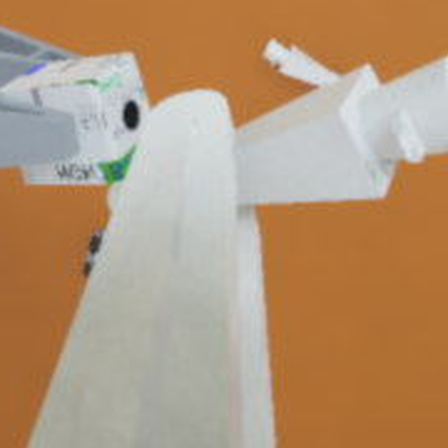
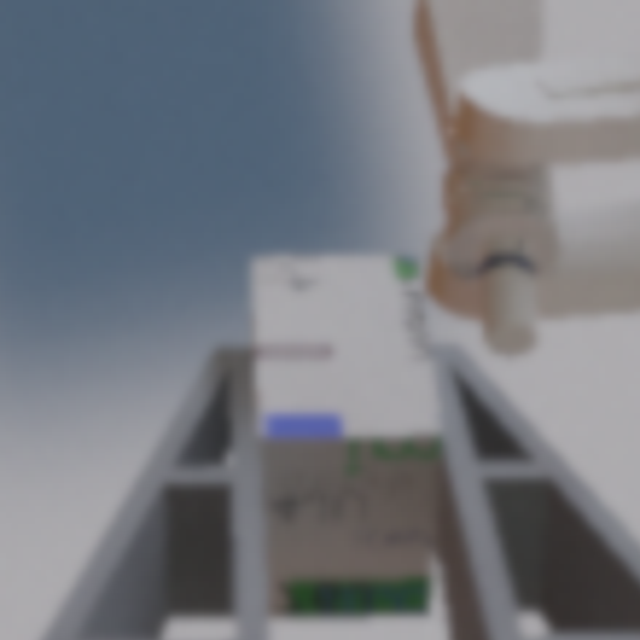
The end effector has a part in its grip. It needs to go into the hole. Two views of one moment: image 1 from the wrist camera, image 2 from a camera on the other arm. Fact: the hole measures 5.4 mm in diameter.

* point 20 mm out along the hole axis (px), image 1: (226, 109)
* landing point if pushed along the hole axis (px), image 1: (84, 199)
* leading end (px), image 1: (119, 199)
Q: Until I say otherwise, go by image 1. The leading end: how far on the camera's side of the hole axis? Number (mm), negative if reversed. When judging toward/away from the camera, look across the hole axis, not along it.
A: 12.2
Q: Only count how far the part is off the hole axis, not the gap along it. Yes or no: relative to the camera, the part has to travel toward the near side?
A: No
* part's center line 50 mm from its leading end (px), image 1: (405, 117)
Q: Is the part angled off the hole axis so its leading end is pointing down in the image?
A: yes
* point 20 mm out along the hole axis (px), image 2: (317, 208)
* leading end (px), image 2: (512, 340)
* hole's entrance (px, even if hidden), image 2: (328, 340)
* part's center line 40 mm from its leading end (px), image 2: (482, 34)
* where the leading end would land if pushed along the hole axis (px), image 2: (521, 390)
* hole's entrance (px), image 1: (131, 115)
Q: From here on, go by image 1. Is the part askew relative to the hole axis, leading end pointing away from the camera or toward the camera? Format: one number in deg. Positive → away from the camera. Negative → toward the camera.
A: 8
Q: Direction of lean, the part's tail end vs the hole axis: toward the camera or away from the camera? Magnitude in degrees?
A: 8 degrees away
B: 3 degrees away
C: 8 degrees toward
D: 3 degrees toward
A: C
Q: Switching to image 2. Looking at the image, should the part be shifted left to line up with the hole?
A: Yes
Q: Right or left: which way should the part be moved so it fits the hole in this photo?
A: left
